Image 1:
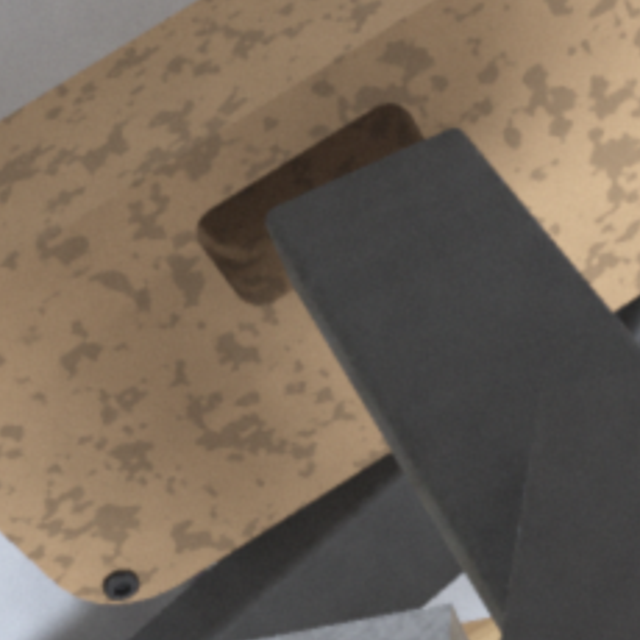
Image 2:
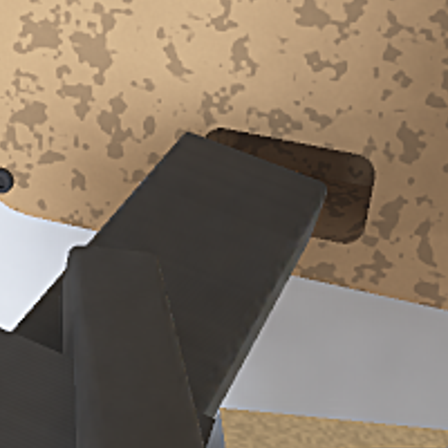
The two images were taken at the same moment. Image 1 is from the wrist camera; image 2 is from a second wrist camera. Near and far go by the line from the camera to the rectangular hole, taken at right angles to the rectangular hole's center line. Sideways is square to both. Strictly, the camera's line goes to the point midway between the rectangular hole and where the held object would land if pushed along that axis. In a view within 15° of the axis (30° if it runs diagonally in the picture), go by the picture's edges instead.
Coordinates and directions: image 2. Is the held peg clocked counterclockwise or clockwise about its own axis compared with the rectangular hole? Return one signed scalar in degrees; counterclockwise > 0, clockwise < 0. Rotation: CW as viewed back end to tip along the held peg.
-10

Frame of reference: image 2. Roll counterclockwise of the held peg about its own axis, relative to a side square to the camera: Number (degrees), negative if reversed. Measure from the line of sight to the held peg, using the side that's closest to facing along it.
15

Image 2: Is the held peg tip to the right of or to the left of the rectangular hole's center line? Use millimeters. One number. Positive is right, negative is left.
-5

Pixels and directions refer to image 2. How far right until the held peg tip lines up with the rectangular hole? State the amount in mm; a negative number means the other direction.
5

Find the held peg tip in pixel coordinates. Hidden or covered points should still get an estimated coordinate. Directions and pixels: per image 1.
[377, 208]

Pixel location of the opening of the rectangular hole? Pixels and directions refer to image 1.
[323, 206]

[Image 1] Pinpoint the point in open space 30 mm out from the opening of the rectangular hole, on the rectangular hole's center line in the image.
[423, 367]

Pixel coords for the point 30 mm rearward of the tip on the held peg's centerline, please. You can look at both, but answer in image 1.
[488, 366]

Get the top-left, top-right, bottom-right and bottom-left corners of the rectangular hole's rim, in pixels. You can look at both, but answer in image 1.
[184, 224], [398, 92], [453, 190], [252, 315]

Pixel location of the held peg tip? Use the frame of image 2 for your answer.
[245, 189]

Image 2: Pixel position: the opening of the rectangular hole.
[282, 186]

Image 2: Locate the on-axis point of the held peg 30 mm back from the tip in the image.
[183, 278]

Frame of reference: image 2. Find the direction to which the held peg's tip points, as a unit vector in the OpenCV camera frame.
[0.38, -0.47, 0.80]

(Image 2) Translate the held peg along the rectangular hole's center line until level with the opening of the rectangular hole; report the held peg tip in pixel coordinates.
[252, 177]

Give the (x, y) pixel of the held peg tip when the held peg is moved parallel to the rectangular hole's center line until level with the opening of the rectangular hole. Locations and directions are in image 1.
[362, 186]

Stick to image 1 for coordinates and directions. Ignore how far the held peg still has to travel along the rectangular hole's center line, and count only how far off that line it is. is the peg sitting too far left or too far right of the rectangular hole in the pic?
too far right

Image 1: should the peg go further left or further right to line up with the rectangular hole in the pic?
further left

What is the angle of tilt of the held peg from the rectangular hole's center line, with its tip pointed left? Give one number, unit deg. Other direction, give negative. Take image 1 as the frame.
1
